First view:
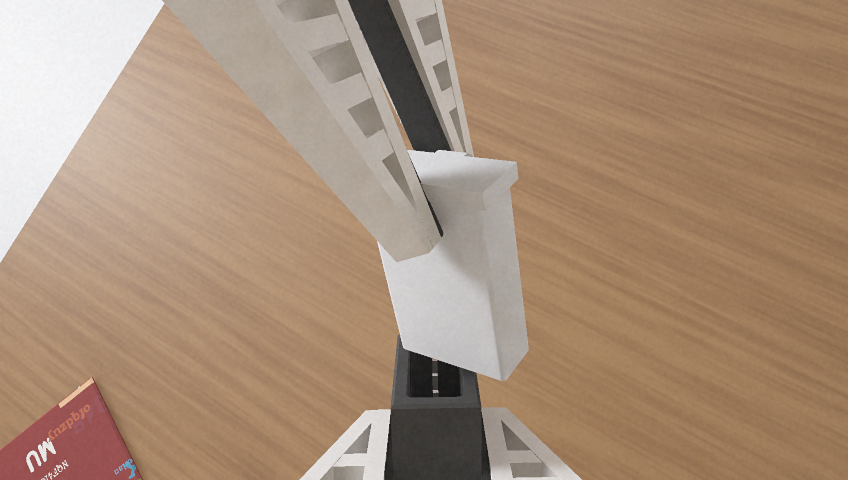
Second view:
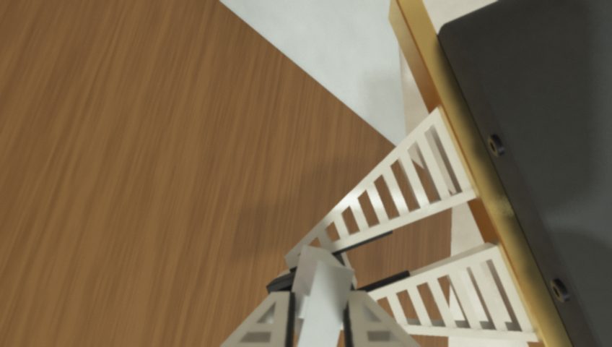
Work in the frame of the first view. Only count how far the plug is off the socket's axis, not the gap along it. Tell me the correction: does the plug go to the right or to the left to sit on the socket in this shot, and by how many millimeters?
To the left, 4 millimeters
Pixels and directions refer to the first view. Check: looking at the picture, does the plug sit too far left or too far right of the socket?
Too far right
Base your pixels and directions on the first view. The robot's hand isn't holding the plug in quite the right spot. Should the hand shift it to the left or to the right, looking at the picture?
It should shift it to the left.
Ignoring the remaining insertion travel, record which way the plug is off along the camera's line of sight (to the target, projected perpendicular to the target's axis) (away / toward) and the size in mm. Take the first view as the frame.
Toward, 2 mm
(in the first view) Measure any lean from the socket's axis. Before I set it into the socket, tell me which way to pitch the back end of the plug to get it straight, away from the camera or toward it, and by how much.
Away from the camera by 13°
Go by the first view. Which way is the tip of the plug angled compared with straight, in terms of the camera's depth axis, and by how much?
Away from the camera, 13°
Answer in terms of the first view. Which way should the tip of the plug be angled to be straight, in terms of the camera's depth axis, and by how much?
Toward the camera, 13°
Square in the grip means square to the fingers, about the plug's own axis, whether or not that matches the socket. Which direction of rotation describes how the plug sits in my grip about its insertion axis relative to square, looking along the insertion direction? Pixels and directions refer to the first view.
Clockwise
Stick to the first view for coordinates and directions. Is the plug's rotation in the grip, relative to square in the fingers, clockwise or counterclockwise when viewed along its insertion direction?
Clockwise
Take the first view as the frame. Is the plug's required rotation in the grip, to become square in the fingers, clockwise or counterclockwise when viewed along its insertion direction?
Counterclockwise
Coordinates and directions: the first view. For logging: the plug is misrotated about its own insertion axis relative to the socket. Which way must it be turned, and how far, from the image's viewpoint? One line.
clockwise 54 degrees
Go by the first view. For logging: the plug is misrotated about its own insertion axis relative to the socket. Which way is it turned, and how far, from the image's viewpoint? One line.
counterclockwise 54 degrees
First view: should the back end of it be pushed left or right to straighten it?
right
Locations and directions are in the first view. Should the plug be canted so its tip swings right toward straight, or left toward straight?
Left
